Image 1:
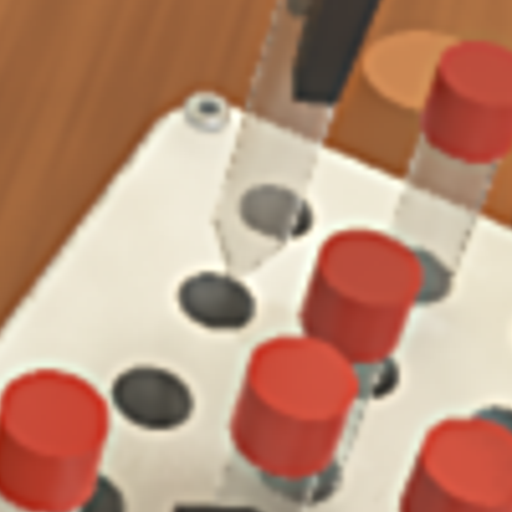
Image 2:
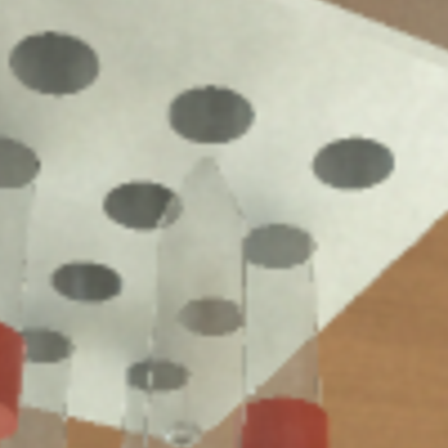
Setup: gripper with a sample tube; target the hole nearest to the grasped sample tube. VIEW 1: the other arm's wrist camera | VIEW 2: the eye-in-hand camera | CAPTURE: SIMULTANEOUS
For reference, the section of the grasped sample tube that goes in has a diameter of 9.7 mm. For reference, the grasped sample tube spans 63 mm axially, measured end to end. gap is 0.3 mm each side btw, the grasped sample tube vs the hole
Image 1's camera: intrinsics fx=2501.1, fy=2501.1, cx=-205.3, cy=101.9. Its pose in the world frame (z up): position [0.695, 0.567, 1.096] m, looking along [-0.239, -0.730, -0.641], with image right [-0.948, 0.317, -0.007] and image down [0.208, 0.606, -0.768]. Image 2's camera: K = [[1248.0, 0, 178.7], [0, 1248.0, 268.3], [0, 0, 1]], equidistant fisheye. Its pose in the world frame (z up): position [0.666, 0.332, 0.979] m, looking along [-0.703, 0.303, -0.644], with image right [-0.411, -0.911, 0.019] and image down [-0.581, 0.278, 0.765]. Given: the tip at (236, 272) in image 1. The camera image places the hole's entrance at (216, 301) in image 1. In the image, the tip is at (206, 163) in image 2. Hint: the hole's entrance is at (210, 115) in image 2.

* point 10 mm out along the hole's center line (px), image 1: (232, 246)
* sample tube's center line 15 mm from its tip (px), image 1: (263, 189)
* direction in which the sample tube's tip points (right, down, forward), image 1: [-0.09, 0.71, 0.70]
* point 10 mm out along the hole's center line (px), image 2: (209, 183)
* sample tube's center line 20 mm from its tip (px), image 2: (199, 311)
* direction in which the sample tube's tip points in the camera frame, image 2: [0.05, -0.83, 0.56]
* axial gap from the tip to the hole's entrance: 6 mm
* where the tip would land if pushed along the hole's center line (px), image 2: (207, 123)
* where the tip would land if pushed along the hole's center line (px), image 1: (227, 304)
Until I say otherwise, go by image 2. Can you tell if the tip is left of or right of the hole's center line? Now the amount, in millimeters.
0 mm
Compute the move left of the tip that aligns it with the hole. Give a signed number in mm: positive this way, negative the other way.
0
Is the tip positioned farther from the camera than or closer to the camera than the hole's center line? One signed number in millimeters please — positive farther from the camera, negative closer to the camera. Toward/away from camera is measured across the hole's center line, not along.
1
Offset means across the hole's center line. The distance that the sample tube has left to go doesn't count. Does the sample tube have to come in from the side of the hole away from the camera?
Yes
